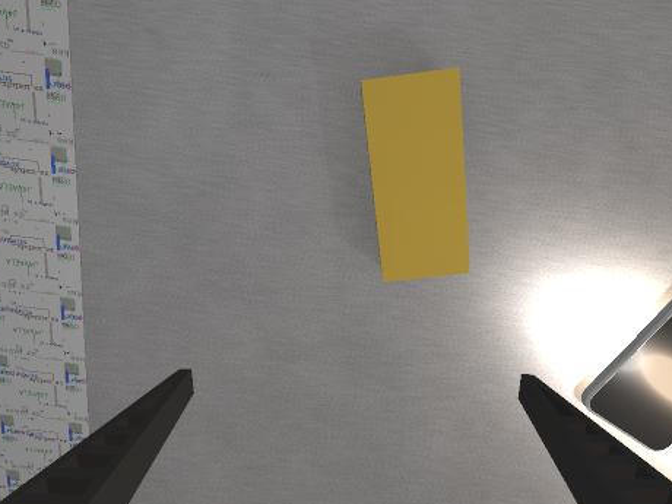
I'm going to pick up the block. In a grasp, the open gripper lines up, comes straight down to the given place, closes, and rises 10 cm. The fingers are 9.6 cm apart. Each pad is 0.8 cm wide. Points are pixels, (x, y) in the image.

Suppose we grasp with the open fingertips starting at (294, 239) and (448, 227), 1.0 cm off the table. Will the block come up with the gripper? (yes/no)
no
